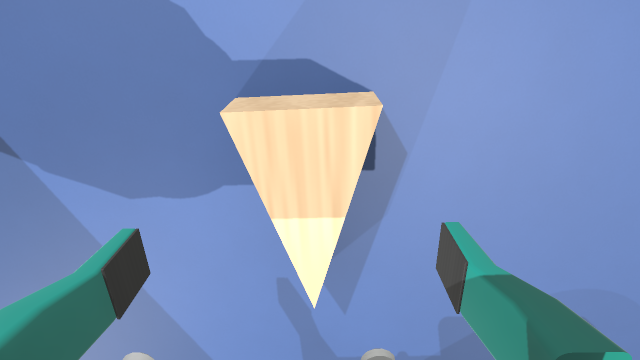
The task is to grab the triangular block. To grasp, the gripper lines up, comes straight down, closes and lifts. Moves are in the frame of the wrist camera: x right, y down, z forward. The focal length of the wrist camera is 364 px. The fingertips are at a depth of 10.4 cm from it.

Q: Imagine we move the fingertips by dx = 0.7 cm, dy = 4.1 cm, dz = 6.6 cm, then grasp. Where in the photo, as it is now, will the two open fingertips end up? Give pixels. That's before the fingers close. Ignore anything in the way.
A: [228, 312] and [408, 308]

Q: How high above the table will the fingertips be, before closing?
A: 1.4 cm

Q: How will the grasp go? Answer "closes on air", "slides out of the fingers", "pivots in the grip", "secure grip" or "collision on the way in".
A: closes on air
